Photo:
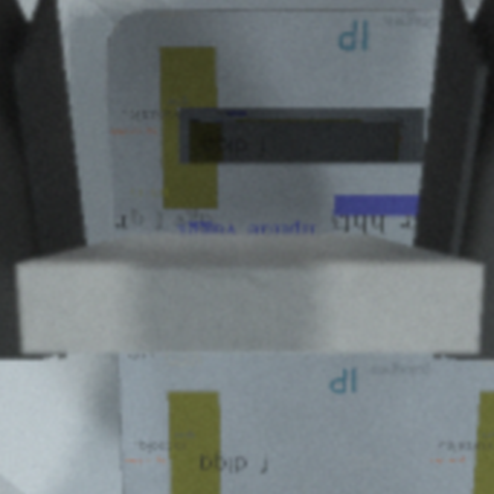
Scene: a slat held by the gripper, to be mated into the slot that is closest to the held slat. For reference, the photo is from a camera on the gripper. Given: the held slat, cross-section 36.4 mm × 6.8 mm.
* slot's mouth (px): [301, 135]
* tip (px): [249, 257]
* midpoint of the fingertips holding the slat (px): [249, 301]
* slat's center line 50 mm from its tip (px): [249, 278]
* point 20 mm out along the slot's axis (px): [308, 128]
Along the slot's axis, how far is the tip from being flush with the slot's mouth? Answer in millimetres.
Unclear when looking along the axis: about 0 to 19 mm. A side view would settle it.
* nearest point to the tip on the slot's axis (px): [302, 134]
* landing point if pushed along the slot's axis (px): [249, 255]
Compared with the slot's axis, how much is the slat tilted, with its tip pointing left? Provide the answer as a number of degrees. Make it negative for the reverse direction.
0
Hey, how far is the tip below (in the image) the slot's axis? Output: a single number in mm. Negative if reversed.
+17.6
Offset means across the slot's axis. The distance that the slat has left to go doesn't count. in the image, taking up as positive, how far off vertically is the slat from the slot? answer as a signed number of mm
-17.6 mm
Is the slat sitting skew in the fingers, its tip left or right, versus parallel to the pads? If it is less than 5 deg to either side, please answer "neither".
neither
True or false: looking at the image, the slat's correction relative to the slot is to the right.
True
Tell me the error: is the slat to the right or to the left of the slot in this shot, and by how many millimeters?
To the left, 7.9 millimeters
